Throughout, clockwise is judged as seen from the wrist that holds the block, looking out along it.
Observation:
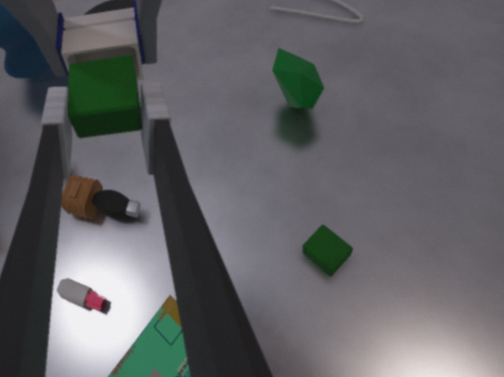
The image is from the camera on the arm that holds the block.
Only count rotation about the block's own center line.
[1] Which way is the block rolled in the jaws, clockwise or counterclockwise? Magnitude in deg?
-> 9 degrees counterclockwise
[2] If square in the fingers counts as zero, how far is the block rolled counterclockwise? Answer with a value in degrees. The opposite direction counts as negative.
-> +9
